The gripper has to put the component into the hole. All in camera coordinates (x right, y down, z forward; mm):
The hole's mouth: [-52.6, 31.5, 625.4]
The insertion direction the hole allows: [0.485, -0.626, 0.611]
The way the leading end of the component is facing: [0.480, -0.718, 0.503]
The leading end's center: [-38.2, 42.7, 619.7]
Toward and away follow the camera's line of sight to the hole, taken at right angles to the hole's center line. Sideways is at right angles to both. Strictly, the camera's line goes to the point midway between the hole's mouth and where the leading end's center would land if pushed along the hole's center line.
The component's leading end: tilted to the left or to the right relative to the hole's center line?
left

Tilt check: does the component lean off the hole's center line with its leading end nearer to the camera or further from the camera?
nearer

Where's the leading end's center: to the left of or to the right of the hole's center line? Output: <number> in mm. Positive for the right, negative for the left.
18.1
